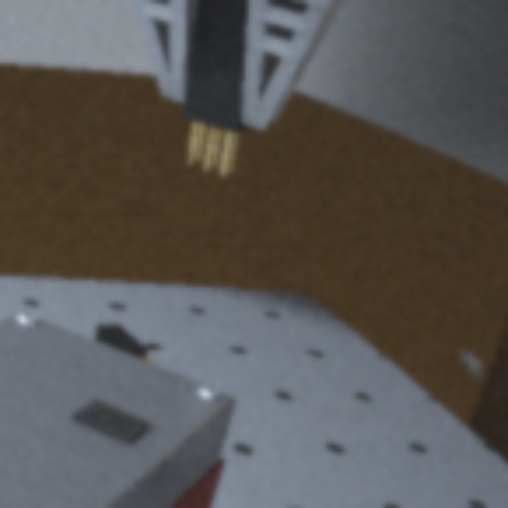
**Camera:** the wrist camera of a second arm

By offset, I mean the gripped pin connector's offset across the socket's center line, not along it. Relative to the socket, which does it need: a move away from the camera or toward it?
away
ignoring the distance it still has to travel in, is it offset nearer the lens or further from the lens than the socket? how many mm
nearer the lens, 4.1 mm
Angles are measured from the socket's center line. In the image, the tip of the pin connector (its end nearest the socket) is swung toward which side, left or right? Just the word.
right
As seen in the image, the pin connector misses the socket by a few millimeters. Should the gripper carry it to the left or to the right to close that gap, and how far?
To the left, 8.2 mm
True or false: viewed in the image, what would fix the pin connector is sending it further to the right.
False
